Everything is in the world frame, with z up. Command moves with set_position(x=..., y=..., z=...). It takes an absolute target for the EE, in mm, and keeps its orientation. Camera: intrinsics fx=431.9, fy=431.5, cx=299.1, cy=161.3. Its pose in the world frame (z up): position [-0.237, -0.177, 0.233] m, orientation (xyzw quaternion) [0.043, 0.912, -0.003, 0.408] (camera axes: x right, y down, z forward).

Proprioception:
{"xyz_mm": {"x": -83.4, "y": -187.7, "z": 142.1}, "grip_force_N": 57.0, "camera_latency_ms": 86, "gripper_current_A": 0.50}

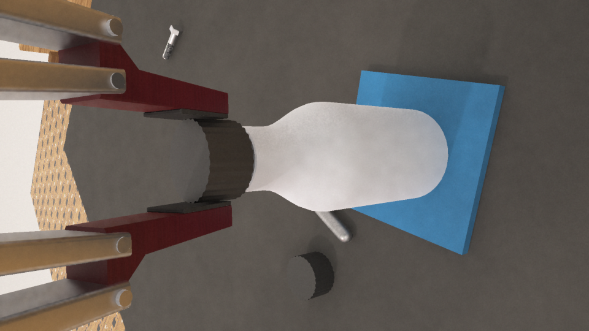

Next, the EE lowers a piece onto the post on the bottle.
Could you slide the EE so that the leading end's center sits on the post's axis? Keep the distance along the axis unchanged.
set_position(x=-83.3, y=-187.8, z=142.1)
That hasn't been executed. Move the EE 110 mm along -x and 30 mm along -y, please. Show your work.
Now at {"x": -83.4, "y": -187.7, "z": 142.1}
Move by {"x": -110.0, "y": -30.0, "z": 0.0}
x: -83.4 - 110.0 = -193.4
y: -187.7 - 30.0 = -217.7
z: 142.1 + 0.0 = 142.1
So: set_position(x=-193.4, y=-217.7, z=142.1)
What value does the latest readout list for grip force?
57.0 N
